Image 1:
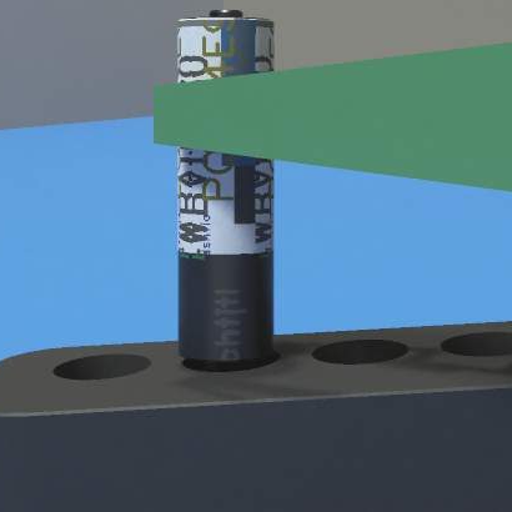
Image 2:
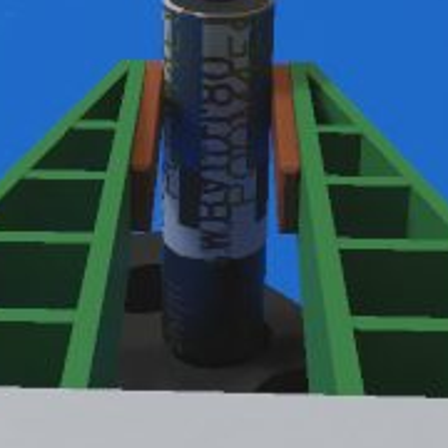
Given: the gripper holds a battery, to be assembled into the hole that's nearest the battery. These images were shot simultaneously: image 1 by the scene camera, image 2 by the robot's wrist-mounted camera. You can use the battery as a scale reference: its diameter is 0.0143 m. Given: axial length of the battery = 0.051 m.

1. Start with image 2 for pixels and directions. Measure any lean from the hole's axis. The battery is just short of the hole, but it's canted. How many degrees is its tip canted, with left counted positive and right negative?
+6°
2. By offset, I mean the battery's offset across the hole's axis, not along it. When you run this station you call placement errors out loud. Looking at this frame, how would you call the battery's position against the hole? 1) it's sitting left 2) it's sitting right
1
